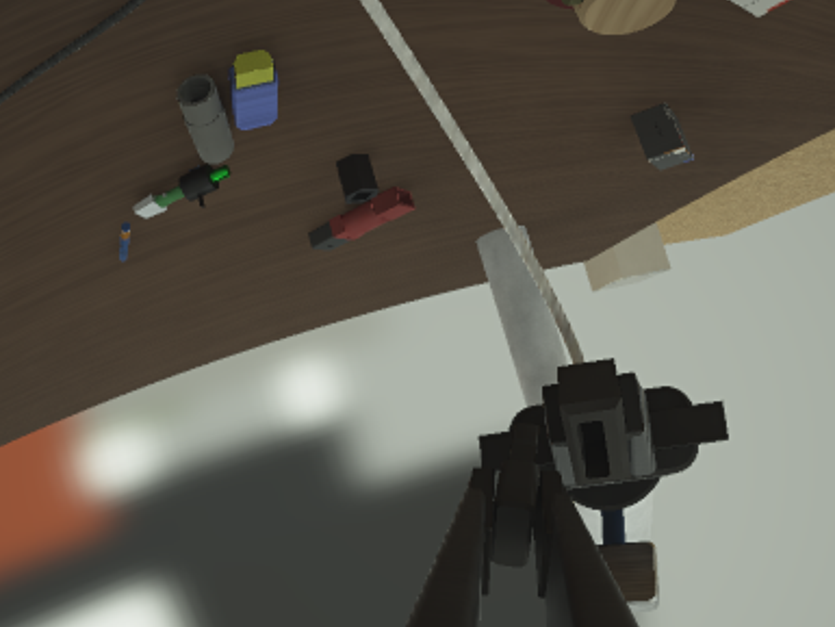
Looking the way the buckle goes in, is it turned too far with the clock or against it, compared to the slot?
With it
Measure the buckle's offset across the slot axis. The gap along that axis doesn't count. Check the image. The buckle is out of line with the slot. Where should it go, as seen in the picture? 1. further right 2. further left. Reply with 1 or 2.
1
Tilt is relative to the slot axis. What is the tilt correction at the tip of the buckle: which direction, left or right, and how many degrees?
Left, 4°
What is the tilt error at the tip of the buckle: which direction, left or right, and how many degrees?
Right, 4°
